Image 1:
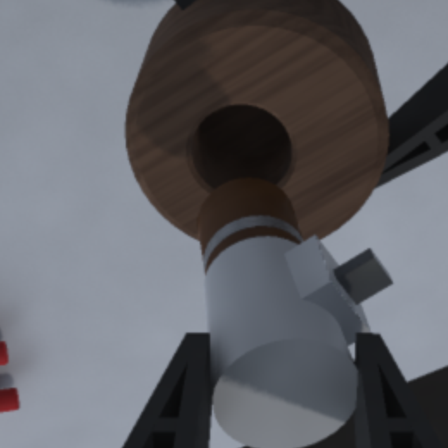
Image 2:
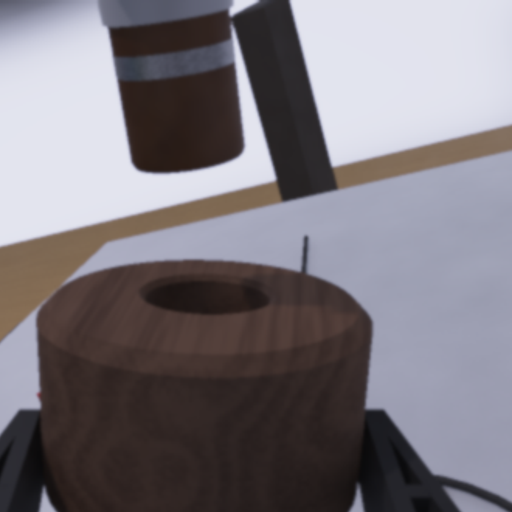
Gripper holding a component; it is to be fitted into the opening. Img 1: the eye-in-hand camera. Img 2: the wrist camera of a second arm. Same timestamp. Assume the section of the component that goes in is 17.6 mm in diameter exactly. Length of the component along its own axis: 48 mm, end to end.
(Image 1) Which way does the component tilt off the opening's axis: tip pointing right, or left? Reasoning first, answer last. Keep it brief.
Tip at (245, 217)
30 mm back along its center line: (269, 320)
If it were straight, that would be at (239, 309)
The difference has a component of 31.2 px right
At about 6.42 px/mm, that's 31.2 / 6.42 = 4.9 mm
Its tail end leans asin(4.9 / 30) = 9° that way, so its tip points left
So: Left
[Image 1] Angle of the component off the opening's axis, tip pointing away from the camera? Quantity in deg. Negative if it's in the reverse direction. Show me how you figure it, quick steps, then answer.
Tip at (245, 217)
30 mm back along its center line: (269, 320)
If it were straight, that would be at (239, 309)
The difference has a component of 10.5 px away from the camera
At about 5.34 px/mm, that's 10.5 / 5.34 = 2.0 mm
Its tail end leans asin(2.0 / 30) = 4° that way, so its tip points toward the camera
So: -4
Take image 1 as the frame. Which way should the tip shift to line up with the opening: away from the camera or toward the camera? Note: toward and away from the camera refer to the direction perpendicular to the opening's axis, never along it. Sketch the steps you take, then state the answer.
Image 1: tip at (245, 217), opening at (241, 153)
Image 2: tip at (188, 158), opening at (207, 292)
Let g be the gap along the axis, d the offset away from image 1's camera, and s the offset to the right in image 1
s ≈ 1.6 mm
In image 1 it looks 11.4 mm out along the axis: 0.41 g + 0.91 d - 0.01 s = 11.4
In image 2 it looks 20.1 mm out along the axis: 0.96 g + 0.2 d - 0.22 s = 20.1
Solving: g = 20.6 mm, d = 3.3 mm
So: Toward
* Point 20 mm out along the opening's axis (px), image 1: (237, 200)
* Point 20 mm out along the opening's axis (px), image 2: (210, 165)
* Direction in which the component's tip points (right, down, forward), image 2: [0.14, 0.89, 0.44]
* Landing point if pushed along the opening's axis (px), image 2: (186, 290)
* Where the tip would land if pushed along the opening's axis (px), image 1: (248, 168)
